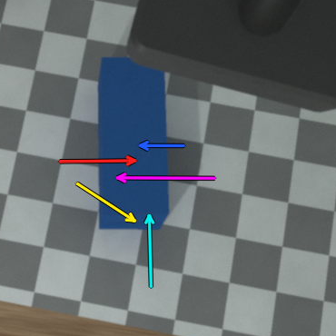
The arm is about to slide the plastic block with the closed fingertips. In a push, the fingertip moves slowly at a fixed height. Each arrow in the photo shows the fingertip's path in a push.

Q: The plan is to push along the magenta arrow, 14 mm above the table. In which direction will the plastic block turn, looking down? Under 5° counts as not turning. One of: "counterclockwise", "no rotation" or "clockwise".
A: clockwise
